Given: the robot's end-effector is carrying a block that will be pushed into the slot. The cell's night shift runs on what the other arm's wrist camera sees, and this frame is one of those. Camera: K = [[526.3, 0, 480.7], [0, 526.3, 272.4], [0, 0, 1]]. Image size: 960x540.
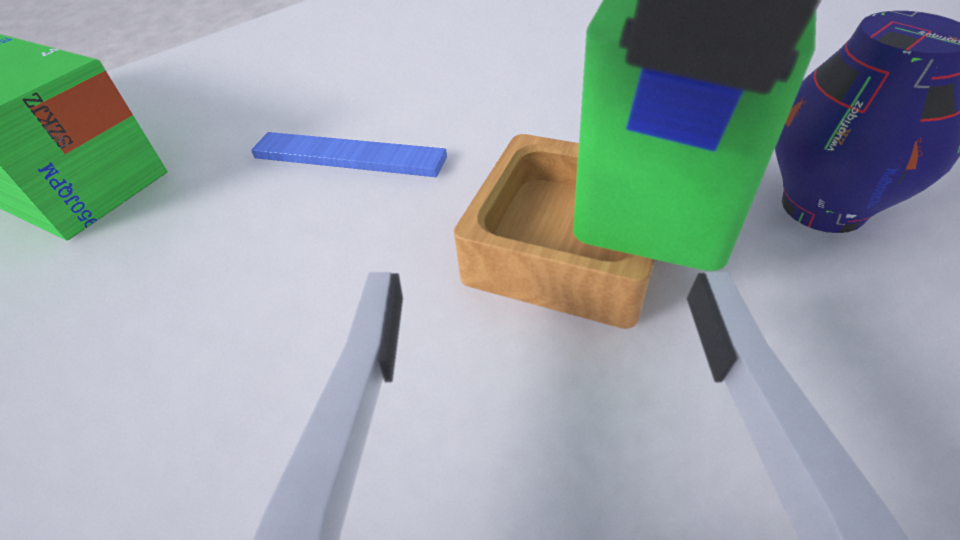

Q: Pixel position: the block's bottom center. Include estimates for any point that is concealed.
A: [658, 207]

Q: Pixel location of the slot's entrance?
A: [570, 195]

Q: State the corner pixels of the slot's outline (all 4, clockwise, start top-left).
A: [526, 143], [658, 166], [628, 262], [475, 226]

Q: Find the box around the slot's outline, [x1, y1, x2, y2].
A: [475, 143, 658, 262]

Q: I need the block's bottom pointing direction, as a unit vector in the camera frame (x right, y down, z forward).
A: [0.09, 0.64, 0.76]

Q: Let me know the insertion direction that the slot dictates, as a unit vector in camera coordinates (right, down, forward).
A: [0.07, 0.68, 0.73]

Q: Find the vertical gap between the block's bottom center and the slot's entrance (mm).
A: 3.3 mm

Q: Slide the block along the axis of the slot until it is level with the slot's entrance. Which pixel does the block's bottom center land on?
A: [656, 215]

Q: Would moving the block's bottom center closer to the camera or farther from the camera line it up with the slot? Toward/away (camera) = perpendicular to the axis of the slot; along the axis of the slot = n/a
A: Farther

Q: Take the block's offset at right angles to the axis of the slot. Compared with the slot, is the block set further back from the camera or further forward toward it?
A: Further forward

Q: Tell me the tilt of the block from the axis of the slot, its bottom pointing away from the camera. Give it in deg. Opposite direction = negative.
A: 2.9

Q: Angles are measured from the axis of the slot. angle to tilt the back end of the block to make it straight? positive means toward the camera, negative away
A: -2.9°

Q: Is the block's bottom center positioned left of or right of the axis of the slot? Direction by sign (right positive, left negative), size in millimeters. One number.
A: 26.9

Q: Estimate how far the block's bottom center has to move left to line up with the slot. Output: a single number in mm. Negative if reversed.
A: 26.9

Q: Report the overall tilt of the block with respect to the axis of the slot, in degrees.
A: 2.9°
